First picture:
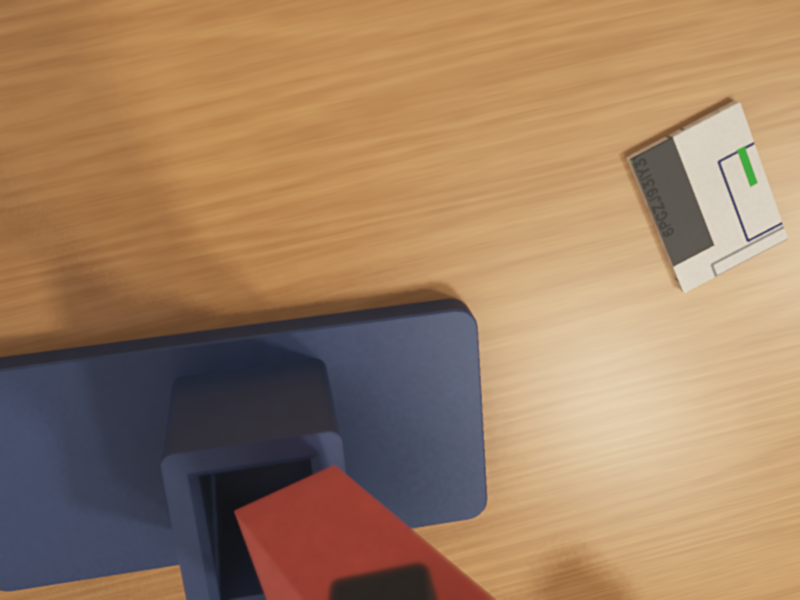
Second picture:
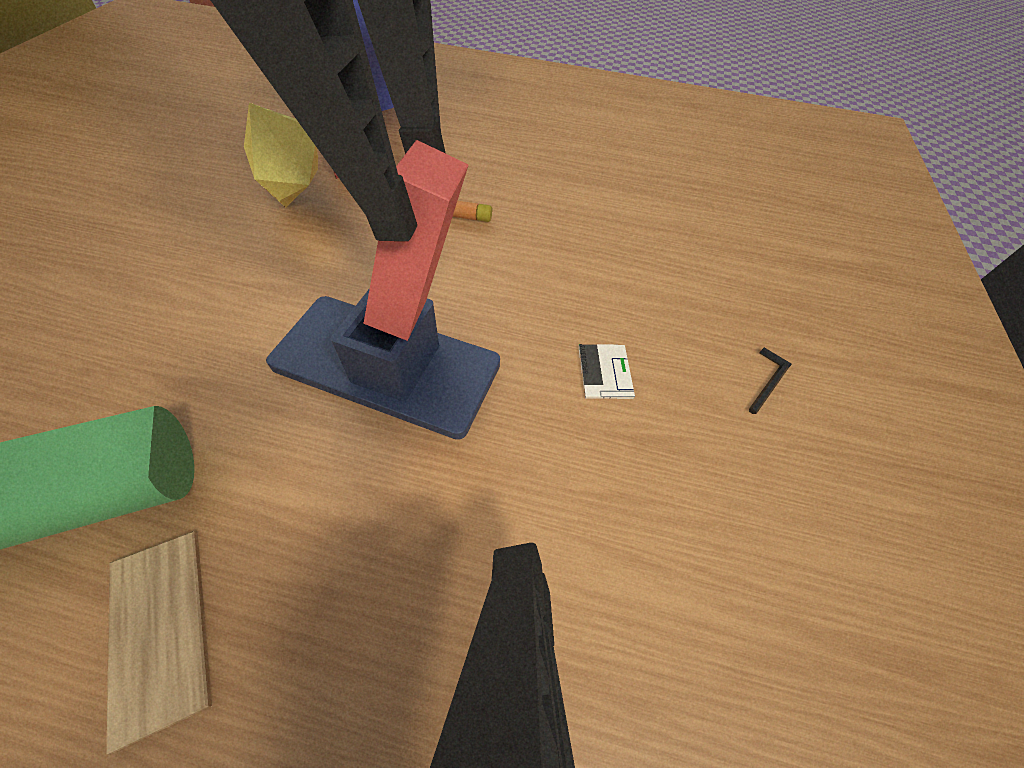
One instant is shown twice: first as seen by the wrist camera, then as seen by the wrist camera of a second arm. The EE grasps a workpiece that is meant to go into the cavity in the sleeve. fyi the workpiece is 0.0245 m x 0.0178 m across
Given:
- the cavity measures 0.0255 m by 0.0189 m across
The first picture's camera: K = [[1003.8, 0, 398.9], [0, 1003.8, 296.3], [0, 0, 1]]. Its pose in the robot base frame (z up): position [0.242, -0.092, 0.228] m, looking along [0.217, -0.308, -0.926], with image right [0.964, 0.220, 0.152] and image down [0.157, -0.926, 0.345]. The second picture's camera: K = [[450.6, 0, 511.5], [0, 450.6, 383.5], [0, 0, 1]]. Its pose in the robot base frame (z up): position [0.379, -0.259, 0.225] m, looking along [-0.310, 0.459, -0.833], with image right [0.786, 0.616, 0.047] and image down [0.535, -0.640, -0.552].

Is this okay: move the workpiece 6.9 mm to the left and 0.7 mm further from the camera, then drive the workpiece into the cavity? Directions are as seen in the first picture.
Not yet. Swing the workpiece's rear end 15° to the left and 11° further from the camera, pivoting on its tip. Twist it 10° clockwise, as seen from its rear end. Then make that move, and push it straight in.
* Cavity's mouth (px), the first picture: (264, 536)
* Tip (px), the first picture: (307, 551)
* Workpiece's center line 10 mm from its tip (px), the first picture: (327, 574)
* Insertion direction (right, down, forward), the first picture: [-0.15, -0.34, 0.93]
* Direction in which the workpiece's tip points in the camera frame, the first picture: [-0.40, -0.14, 0.91]
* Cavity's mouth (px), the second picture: (383, 319)
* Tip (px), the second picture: (396, 312)
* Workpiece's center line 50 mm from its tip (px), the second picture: (422, 208)
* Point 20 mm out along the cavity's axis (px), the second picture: (373, 284)
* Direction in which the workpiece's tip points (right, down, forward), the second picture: [-0.36, 0.56, 0.74]
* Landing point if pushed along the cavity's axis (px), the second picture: (398, 323)
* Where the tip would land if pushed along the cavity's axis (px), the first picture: (304, 528)
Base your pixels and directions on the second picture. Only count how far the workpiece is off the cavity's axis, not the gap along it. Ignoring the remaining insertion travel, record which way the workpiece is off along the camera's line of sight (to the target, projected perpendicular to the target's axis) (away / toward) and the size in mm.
Toward, 4.1 mm
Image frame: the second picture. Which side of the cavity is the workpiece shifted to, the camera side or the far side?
The camera side, 4.1 mm.
